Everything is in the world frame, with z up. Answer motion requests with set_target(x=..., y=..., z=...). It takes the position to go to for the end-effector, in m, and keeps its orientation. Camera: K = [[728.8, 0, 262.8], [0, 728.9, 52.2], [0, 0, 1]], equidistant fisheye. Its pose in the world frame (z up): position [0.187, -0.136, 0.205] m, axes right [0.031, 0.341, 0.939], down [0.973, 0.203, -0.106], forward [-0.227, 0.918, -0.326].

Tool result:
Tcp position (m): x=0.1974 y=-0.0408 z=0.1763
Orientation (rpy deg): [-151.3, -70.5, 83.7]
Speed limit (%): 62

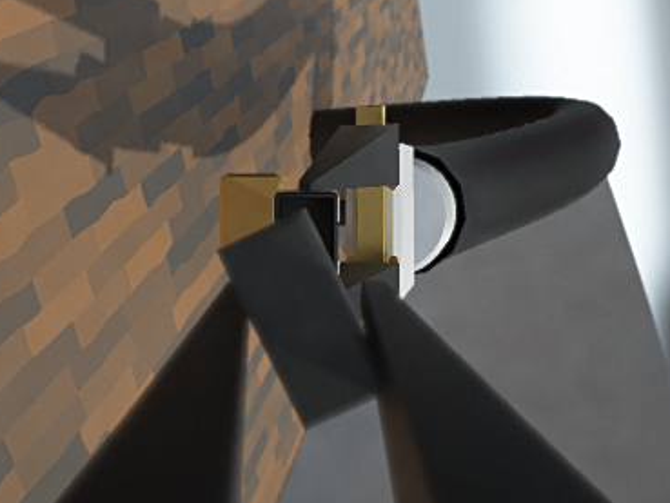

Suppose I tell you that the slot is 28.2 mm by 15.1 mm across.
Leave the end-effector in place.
set_target(x=0.1974, y=-0.0408, z=0.1763)
